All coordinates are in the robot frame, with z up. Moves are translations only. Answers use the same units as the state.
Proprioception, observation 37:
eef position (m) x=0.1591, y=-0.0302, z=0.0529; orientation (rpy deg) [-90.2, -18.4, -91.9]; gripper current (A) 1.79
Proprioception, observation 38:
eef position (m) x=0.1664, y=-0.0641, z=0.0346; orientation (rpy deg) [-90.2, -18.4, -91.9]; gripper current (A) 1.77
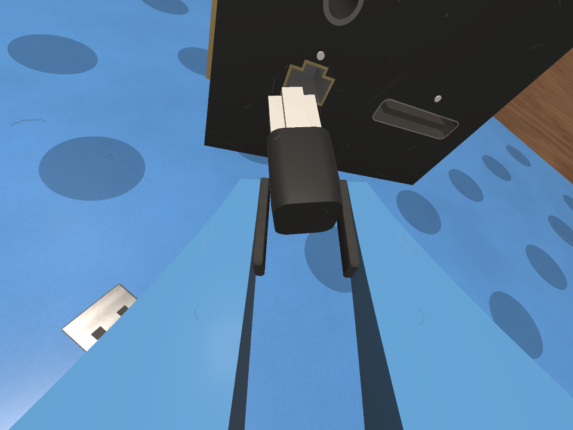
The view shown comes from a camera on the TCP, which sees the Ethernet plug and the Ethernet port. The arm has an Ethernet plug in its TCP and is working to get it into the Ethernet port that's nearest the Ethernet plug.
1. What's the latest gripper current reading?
1.77 A
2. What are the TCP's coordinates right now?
x=0.1664, y=-0.0641, z=0.0346
